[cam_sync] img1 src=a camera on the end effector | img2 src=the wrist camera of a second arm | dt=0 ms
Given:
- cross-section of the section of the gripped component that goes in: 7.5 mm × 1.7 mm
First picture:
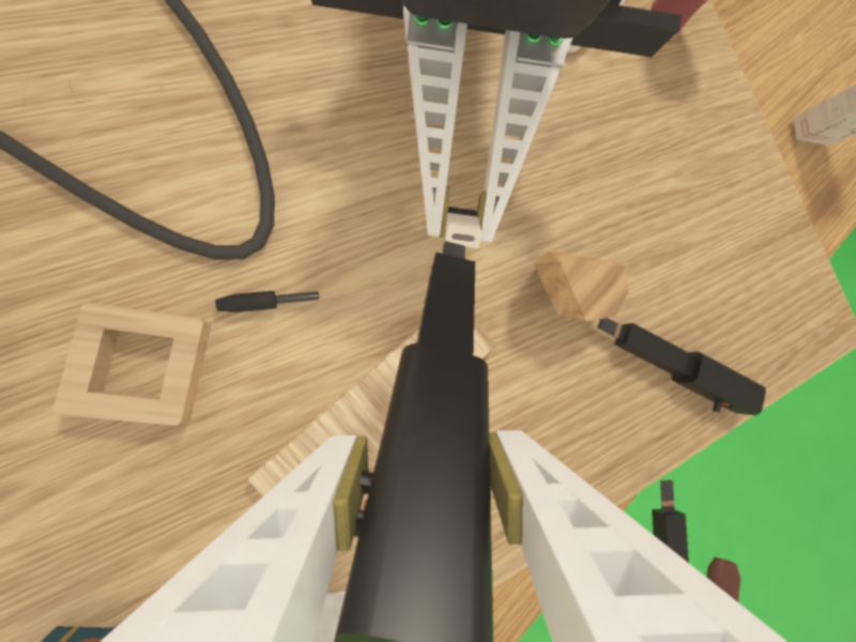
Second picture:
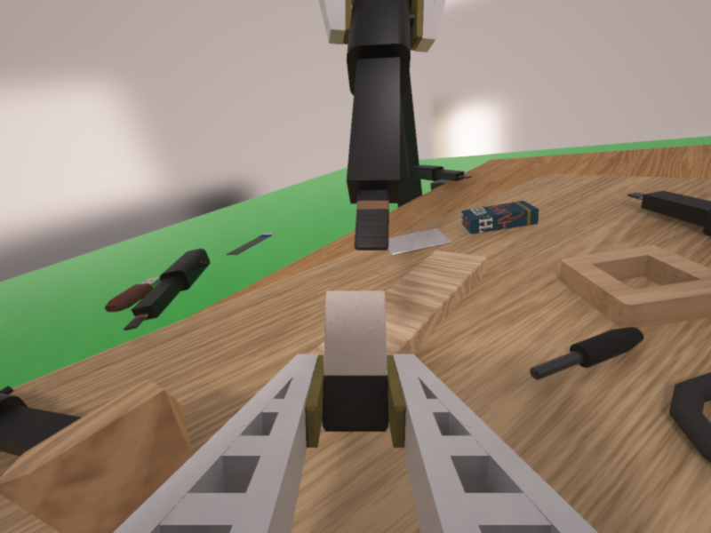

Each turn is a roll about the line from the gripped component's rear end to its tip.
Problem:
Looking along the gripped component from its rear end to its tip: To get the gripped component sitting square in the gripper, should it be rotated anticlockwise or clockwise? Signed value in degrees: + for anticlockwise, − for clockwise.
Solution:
+13
